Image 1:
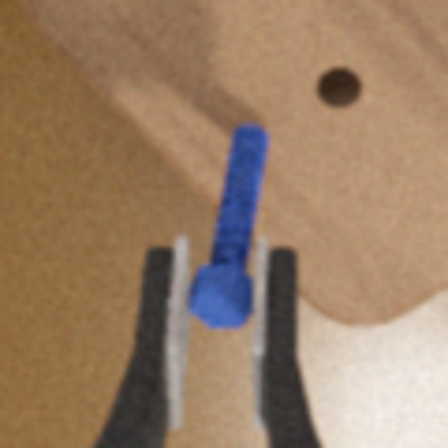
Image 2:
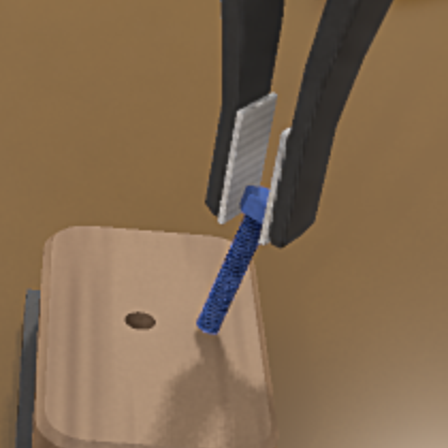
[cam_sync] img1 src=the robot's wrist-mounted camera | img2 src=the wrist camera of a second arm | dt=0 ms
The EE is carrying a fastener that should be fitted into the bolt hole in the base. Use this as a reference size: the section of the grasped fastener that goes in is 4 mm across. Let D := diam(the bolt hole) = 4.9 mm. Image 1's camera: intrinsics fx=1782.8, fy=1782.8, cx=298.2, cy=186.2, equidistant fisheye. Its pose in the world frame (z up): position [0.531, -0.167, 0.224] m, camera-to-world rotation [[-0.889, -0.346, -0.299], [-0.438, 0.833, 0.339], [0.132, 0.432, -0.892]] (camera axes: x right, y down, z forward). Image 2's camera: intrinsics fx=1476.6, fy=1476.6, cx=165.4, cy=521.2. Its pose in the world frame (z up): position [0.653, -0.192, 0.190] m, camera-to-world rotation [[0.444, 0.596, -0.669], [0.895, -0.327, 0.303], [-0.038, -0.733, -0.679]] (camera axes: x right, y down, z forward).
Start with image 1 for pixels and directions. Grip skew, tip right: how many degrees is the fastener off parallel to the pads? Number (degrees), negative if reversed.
6
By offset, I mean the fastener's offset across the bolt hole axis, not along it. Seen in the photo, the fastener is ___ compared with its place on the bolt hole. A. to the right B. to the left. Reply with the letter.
B
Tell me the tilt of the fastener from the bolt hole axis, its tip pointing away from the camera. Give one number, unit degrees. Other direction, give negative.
-16
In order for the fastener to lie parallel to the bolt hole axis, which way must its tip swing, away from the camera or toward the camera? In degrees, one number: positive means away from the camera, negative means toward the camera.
16
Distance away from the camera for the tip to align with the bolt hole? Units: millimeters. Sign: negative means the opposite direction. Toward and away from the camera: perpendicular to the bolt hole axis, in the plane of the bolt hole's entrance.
-5.1
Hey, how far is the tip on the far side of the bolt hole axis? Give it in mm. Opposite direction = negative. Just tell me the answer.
5.1
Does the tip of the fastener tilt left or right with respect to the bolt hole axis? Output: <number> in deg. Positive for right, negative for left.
7
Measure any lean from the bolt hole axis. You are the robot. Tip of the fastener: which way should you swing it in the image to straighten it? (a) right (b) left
b
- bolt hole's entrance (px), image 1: [339, 88]
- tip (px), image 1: [251, 136]
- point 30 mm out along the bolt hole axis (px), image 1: [350, 246]
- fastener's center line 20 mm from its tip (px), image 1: [225, 281]
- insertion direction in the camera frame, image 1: [-0.01, -0.52, 0.85]
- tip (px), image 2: [207, 327]
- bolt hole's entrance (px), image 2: [140, 320]
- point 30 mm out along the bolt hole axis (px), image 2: [161, 150]
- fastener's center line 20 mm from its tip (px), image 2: [257, 216]
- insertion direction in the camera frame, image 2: [-0.12, 0.73, 0.67]
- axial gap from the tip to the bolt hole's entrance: 0.9 mm
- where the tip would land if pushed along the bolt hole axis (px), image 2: [206, 332]
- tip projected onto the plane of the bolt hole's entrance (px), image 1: [251, 132]
